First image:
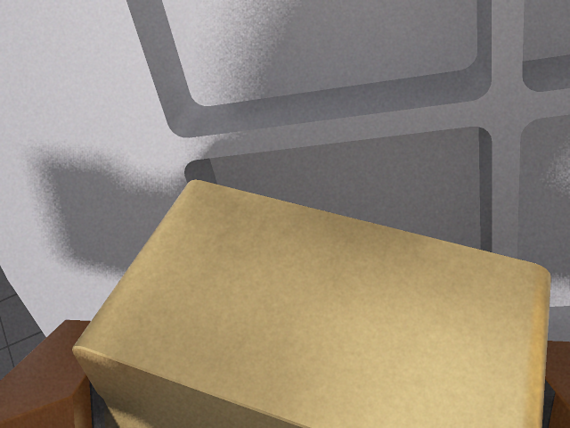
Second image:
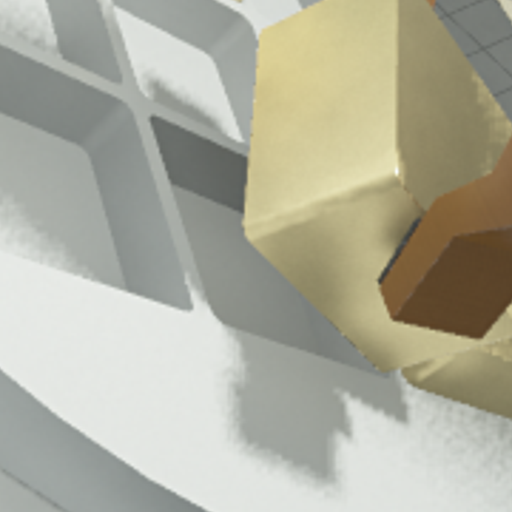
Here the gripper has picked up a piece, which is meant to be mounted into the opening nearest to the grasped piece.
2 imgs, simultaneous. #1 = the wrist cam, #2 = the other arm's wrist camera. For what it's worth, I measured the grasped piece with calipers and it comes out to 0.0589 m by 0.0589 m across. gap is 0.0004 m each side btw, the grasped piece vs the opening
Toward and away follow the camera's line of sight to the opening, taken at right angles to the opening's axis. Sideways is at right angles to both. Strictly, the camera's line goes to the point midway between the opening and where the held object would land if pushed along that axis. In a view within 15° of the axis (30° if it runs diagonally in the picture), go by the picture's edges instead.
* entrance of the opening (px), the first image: (347, 267)
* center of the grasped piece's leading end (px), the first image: (344, 321)
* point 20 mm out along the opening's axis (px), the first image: (343, 333)
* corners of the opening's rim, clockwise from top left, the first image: (180, 161), (491, 124), (492, 357), (248, 366)
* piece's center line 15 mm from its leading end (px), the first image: (320, 390)
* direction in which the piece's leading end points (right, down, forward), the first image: [0.35, -0.69, 0.63]
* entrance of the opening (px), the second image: (271, 247)
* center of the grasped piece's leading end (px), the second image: (323, 203)
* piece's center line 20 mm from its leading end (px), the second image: (405, 172)
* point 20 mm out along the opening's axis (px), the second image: (334, 194)
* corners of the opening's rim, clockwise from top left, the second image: (146, 111), (317, 189), (393, 380), (213, 321)
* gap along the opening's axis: 16.6 mm
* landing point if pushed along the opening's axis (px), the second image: (271, 247)
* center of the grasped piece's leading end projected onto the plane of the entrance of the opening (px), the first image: (348, 267)
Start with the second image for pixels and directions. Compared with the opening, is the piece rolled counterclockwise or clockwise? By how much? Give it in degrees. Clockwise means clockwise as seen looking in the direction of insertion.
13 degrees clockwise
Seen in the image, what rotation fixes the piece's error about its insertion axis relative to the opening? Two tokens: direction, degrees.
anticlockwise 13
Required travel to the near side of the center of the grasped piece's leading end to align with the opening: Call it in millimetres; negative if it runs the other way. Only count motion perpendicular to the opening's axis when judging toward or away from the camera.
0.0
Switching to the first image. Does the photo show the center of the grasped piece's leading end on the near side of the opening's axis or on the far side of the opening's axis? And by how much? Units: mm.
0.0 mm
